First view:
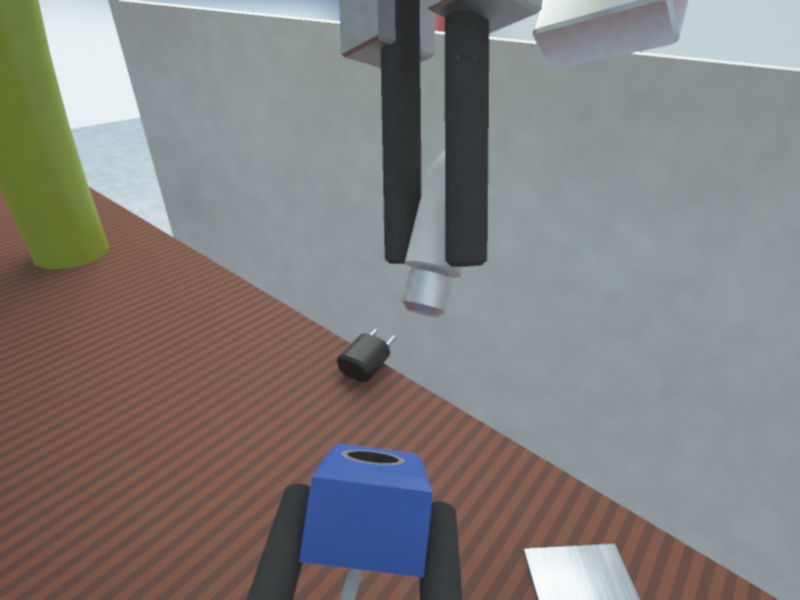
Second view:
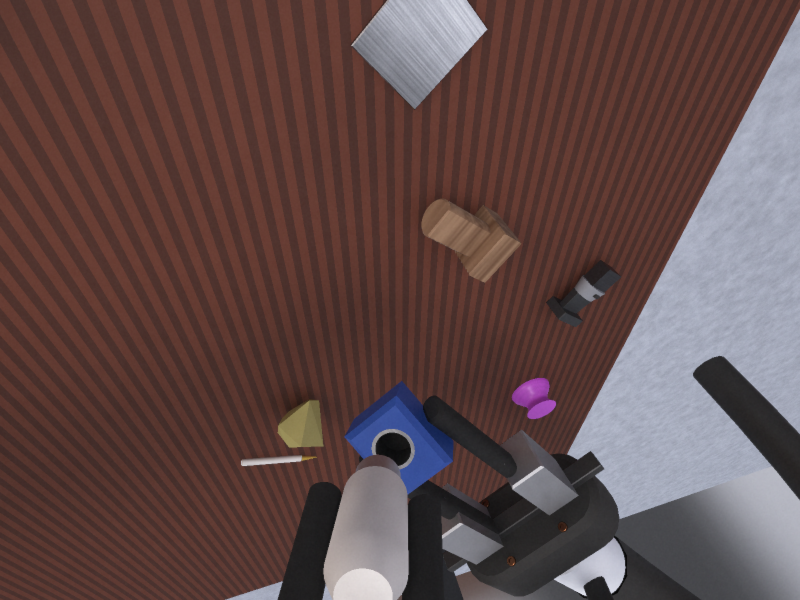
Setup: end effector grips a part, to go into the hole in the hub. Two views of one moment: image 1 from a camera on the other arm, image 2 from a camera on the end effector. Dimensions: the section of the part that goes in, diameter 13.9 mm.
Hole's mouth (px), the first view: [373, 457]
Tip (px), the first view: [422, 313]
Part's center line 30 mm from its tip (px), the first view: [444, 220]
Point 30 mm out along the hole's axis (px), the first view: [387, 348]
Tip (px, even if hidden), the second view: [378, 473]
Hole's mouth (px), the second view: [393, 449]
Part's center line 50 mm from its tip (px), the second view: [363, 591]
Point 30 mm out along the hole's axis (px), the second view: [381, 490]
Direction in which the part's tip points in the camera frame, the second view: [0.01, -0.09, 1.00]
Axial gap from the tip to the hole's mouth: 0.042 m
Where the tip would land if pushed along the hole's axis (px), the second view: [395, 419]
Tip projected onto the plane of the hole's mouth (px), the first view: [405, 454]
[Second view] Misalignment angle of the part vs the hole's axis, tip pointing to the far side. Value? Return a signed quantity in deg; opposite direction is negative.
5
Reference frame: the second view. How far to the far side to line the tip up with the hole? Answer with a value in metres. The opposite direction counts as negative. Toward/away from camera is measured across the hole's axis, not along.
0.013
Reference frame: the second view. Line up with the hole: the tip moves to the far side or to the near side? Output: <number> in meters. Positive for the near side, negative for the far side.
-0.013
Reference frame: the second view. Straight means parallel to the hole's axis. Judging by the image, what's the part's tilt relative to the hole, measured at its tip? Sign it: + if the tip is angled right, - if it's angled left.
-5°
